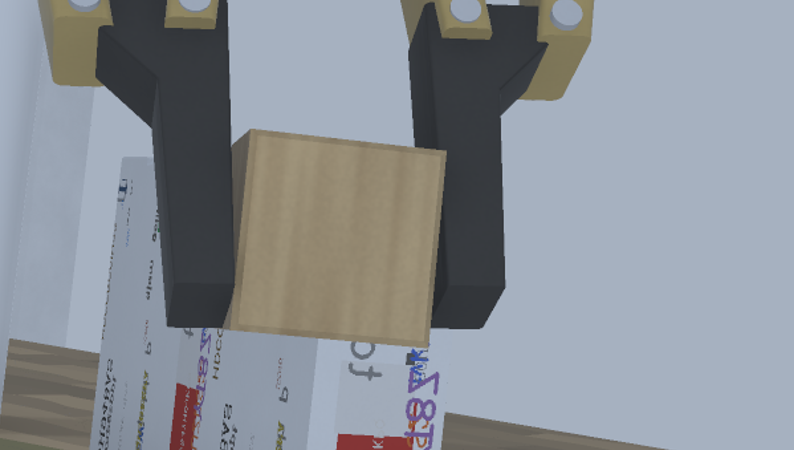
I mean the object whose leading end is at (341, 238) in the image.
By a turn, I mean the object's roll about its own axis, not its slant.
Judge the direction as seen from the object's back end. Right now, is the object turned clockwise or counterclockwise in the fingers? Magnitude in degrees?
5° counterclockwise
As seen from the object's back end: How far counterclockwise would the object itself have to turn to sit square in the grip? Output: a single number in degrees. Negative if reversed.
-5
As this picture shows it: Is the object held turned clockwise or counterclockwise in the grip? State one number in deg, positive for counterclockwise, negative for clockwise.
-5
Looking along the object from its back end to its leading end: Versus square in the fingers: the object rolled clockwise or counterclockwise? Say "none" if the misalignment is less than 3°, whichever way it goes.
Counterclockwise
